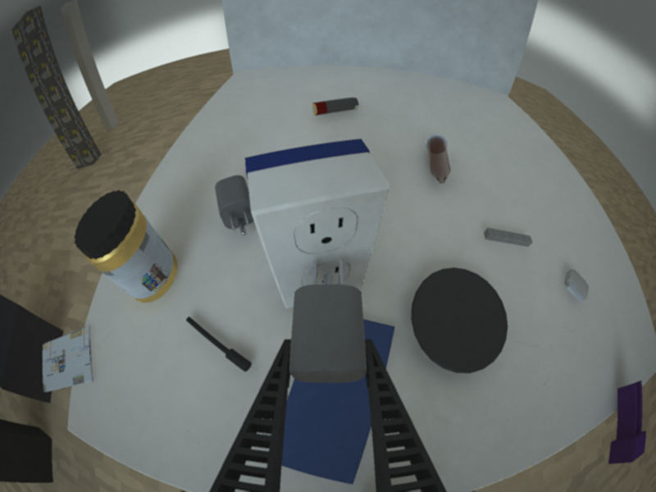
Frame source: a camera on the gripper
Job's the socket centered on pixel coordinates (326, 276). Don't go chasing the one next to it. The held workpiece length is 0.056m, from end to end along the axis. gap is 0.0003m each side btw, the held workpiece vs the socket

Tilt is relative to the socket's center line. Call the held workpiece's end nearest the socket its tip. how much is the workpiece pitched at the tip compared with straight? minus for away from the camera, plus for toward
-7°
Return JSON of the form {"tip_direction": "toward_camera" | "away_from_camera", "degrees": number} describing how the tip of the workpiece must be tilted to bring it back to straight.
{"tip_direction": "toward_camera", "degrees": 7}
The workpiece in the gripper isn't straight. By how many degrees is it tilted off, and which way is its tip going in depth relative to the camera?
7°, tip away from the camera
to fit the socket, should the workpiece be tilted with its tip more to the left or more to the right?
left
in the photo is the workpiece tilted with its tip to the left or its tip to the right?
right
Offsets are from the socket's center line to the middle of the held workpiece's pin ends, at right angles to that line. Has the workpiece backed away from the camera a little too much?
No
